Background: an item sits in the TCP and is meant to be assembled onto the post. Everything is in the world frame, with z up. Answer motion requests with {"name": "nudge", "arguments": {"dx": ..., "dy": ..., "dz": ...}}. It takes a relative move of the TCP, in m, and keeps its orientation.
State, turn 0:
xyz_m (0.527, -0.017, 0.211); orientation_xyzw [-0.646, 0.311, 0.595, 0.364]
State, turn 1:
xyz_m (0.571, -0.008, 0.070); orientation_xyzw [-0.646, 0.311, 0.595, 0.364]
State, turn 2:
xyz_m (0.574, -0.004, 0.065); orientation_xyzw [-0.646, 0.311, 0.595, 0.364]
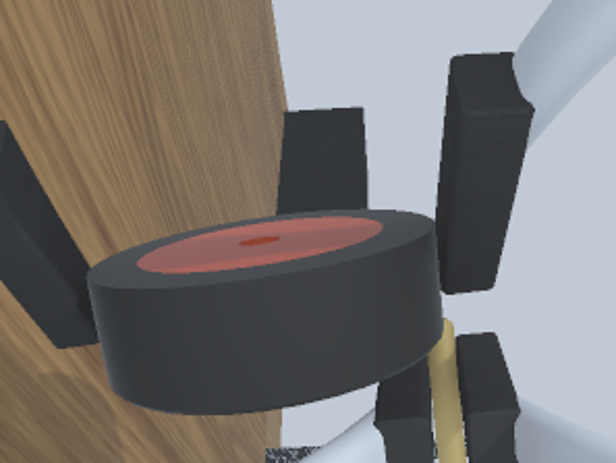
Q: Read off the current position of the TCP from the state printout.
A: (0.574, -0.004, 0.065)
